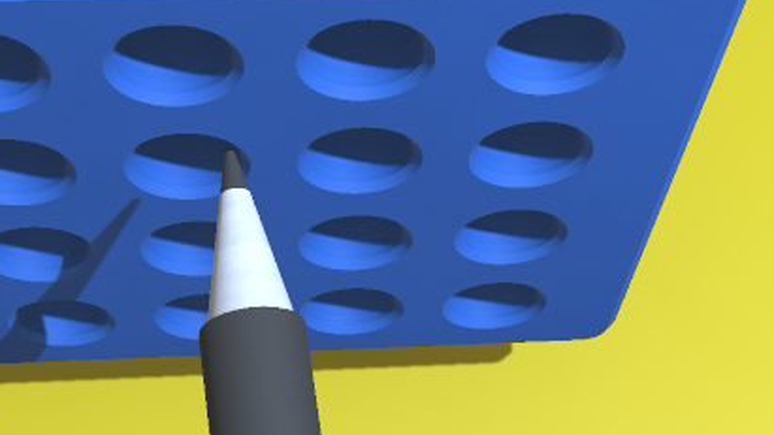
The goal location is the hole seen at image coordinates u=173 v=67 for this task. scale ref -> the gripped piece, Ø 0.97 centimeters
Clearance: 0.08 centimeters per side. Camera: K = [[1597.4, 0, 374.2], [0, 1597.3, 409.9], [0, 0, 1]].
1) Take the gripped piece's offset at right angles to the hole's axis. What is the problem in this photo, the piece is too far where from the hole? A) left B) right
B
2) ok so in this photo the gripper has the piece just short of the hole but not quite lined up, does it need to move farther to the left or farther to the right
farther to the left
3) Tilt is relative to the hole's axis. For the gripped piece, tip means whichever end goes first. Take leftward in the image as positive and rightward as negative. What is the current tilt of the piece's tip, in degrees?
5°
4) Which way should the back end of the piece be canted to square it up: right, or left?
It should be canted left.
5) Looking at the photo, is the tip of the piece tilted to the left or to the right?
To the left.
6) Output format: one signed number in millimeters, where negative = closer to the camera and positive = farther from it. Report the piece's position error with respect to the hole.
4.1
